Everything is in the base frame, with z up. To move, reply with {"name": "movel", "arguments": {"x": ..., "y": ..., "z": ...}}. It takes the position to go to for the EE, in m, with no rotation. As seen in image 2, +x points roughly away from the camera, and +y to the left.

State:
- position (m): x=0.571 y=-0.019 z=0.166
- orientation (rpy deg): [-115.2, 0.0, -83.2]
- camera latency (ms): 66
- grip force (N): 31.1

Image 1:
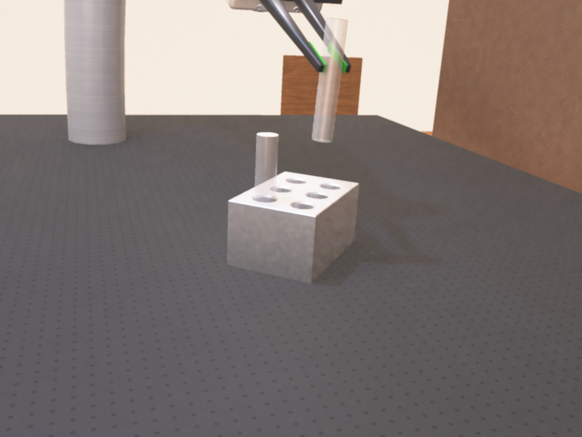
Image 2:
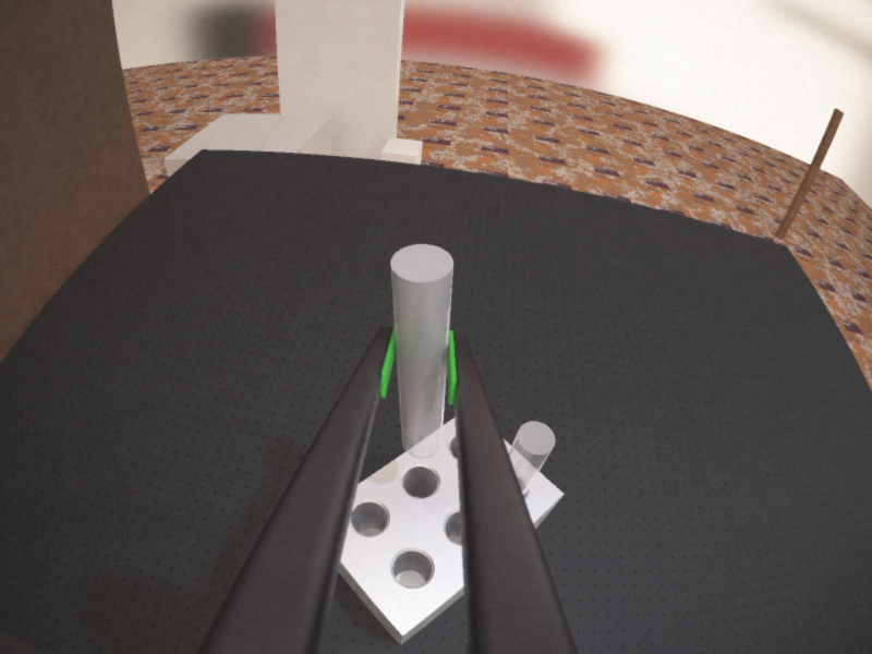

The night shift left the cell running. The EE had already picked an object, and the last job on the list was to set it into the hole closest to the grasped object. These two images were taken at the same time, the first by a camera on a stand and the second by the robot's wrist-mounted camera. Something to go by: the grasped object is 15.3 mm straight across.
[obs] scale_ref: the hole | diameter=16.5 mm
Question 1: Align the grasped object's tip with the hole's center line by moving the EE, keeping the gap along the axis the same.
{"name": "movel", "arguments": {"x": 0.574, "y": -0.020, "z": 0.166}}
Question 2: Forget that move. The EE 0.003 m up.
{"name": "movel", "arguments": {"x": 0.571, "y": -0.019, "z": 0.169}}
